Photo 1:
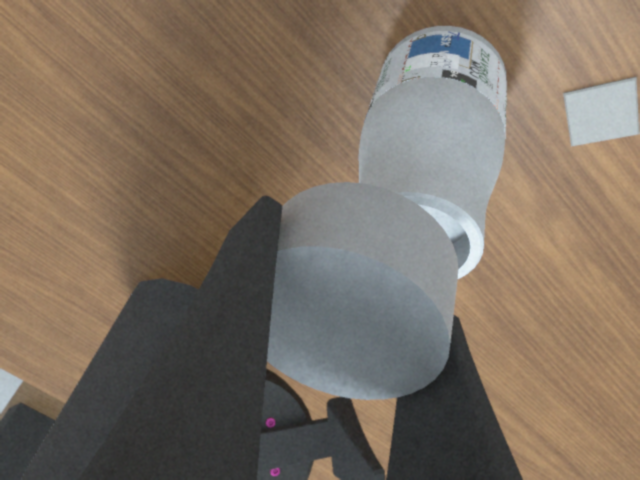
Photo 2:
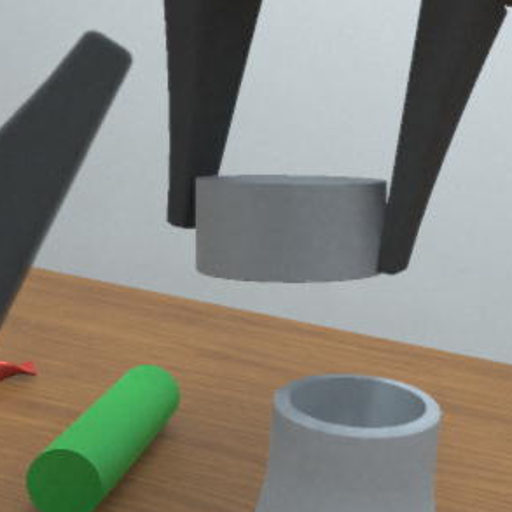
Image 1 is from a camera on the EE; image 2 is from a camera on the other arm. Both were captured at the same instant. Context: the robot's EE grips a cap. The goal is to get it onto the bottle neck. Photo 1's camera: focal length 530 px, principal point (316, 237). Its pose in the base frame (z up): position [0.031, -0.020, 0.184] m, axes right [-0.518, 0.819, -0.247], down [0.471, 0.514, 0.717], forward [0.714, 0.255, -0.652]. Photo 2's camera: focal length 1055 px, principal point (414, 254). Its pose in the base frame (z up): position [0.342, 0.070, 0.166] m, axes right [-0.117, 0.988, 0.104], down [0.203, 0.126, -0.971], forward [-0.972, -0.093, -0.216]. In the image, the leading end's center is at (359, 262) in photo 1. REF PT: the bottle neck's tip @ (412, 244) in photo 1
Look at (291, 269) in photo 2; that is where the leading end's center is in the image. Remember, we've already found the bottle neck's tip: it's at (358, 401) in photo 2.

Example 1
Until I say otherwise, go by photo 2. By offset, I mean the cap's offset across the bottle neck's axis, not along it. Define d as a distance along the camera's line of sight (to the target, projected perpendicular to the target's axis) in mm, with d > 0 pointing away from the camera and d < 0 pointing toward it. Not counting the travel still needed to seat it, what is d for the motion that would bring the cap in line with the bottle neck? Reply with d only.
-13
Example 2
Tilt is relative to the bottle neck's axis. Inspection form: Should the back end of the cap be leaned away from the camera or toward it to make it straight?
The back end should be leaned 6° toward the camera.
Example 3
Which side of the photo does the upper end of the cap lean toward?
The left.
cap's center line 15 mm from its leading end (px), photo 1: (343, 311)
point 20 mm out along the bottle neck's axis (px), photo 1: (402, 302)
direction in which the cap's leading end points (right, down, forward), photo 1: [0.27, -0.62, 0.74]
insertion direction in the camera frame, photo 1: [0.25, -0.72, 0.65]
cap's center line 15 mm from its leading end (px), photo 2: (292, 203)
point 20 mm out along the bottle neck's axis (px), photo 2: (366, 314)
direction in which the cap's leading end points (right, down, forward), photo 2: [-0.02, 0.99, 0.11]
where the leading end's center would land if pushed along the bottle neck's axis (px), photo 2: (283, 375)
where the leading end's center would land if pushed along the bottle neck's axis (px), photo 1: (378, 187)
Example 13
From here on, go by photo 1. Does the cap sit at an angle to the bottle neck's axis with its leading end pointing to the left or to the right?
right
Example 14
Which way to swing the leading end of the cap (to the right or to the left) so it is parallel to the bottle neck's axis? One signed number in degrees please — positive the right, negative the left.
-2
